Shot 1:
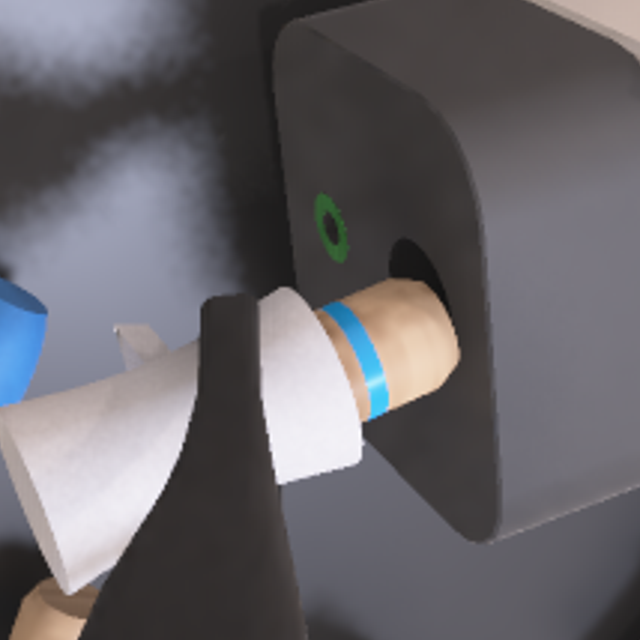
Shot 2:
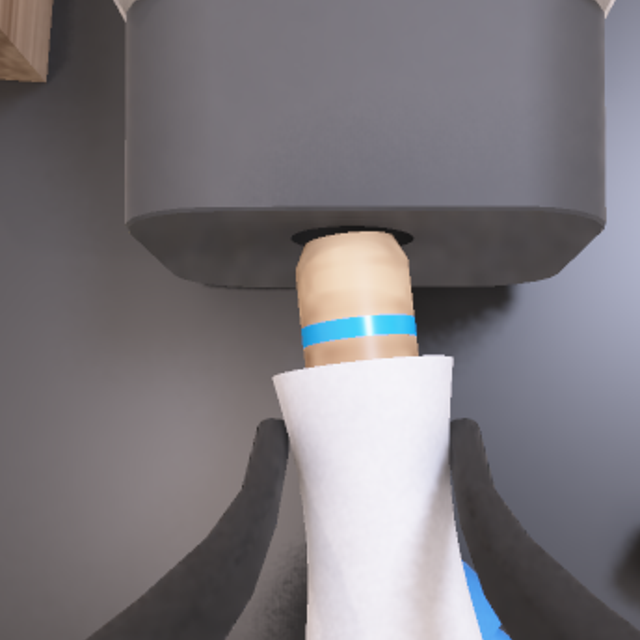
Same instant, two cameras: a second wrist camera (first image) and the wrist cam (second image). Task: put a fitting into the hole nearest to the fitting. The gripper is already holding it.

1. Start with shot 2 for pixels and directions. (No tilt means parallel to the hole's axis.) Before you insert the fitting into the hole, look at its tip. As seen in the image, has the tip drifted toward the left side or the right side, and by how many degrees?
The left side, 6.1 degrees

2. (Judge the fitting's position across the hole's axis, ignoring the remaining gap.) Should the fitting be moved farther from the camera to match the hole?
Yes

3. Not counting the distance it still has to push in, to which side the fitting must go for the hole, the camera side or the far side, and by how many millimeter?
To the far side, 6 mm.

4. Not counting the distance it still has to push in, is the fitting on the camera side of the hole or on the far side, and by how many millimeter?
On the camera side, 6 mm.
